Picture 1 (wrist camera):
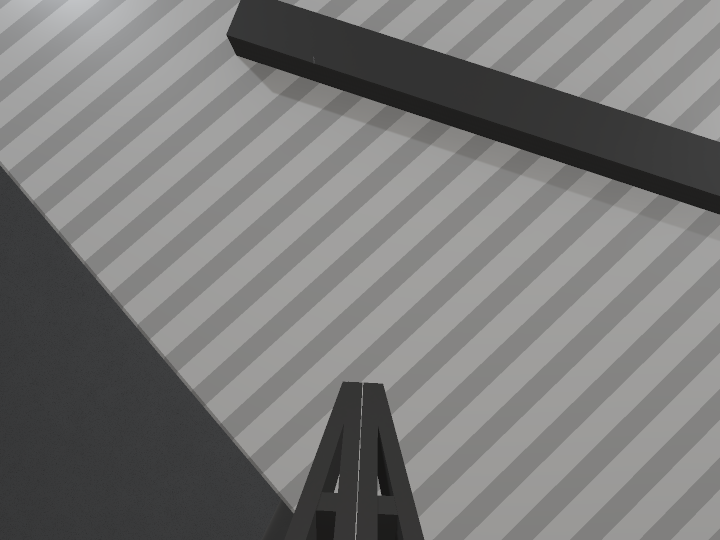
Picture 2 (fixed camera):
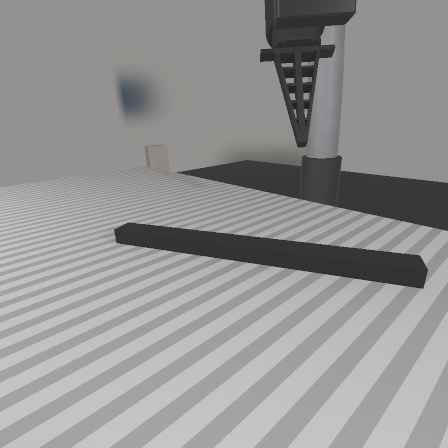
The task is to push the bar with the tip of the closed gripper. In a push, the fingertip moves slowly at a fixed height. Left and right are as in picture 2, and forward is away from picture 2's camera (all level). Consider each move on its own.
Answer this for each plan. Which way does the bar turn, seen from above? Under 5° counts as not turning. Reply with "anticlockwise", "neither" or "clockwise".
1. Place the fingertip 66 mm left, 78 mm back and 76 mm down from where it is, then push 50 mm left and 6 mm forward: neither
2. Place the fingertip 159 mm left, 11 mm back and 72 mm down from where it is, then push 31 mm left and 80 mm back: anticlockwise
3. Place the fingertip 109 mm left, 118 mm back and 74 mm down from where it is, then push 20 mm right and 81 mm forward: clockwise
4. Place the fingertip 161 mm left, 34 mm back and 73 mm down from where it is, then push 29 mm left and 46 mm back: anticlockwise
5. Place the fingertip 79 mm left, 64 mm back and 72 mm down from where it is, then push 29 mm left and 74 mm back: anticlockwise
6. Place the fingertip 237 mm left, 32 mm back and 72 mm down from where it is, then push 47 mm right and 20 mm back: neither
